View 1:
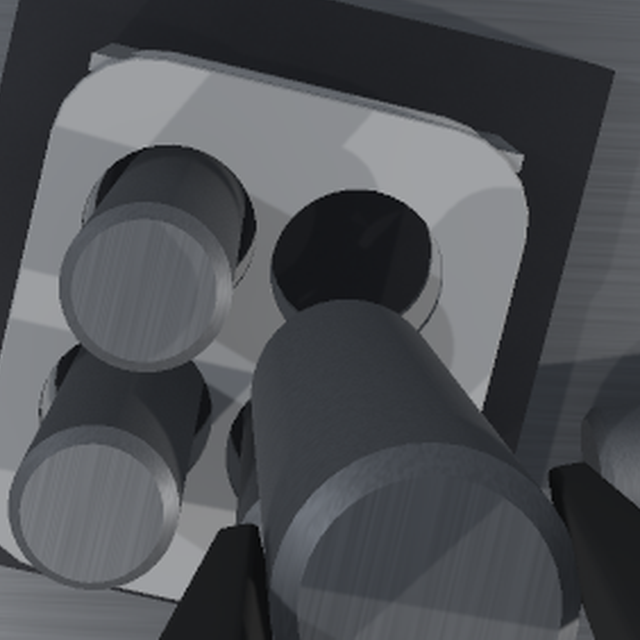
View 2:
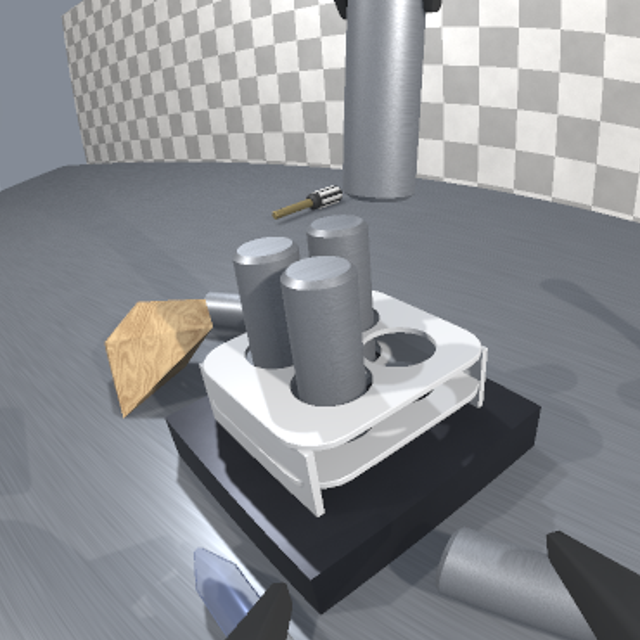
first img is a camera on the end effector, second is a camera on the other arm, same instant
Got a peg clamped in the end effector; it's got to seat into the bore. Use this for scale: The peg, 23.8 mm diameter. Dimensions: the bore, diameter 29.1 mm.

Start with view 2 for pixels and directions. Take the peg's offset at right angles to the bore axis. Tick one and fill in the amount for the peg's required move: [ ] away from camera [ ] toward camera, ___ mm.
Toward camera, 1.2 mm
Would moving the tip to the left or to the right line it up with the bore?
Right
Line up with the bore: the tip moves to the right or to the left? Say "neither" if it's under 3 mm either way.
Right
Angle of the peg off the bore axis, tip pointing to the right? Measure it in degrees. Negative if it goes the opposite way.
-5
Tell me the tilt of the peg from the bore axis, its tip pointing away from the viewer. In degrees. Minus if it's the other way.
-3
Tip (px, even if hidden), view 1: (345, 391)
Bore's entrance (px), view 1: (356, 274)
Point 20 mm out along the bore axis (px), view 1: (363, 304)
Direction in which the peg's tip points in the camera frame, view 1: [-0.07, -0.01, 1.00]
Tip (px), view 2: (378, 196)
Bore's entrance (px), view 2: (398, 345)
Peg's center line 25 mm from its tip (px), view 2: (381, 122)
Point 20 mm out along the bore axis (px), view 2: (396, 298)
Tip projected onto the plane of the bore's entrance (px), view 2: (385, 344)
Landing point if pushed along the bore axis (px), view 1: (329, 285)
